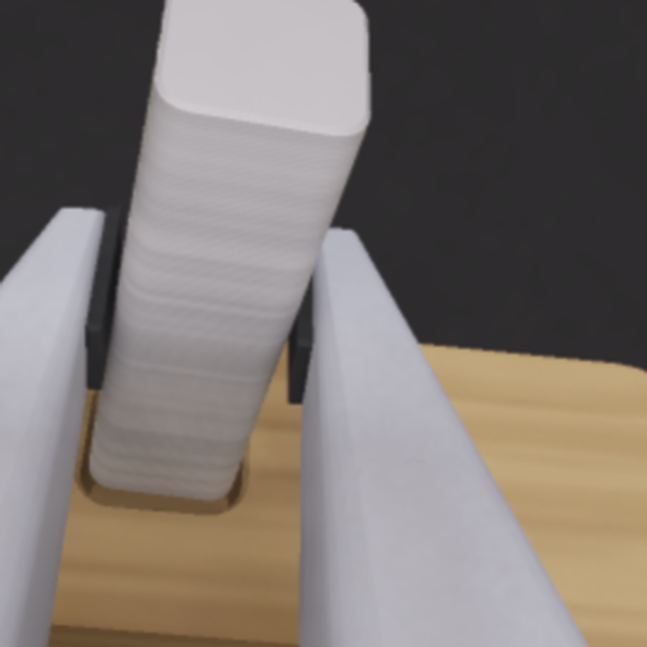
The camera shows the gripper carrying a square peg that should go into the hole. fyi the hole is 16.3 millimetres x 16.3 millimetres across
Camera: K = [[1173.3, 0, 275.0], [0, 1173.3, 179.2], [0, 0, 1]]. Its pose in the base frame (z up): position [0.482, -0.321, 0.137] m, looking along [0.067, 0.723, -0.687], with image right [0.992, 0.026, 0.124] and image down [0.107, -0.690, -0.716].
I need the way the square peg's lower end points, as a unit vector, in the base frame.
[-0.08, 0.08, -0.99]

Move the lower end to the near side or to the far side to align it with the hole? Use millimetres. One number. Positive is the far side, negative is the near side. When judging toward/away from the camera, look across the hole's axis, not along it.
+1

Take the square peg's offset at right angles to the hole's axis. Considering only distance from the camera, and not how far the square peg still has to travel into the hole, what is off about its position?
It is too close to the camera

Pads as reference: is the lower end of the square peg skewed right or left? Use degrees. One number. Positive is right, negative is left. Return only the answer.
-6

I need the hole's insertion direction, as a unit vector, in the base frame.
[0.00, 0.00, -1.00]

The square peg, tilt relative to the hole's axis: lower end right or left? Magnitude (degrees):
4° left

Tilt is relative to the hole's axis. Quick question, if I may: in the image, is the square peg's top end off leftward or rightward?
It is off 4° rightward.

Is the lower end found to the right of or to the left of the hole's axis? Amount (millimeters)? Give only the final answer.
0 mm

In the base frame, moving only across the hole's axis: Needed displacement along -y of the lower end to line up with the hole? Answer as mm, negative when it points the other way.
-1

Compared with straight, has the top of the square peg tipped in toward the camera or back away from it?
It has tipped 5 degrees in toward the camera.

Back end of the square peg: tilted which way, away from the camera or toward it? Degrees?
Toward the camera, 5°

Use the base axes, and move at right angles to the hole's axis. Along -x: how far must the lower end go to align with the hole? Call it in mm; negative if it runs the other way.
0
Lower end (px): (165, 430)
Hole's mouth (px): (166, 435)
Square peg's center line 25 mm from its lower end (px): (203, 287)
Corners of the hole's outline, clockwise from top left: (97, 363), (248, 378), (241, 513), (74, 498)
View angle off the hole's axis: 34°
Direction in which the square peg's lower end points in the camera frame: [-0.20, 0.65, 0.74]
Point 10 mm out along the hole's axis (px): (172, 376)
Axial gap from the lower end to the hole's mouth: 2 mm
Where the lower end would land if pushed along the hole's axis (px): (164, 442)
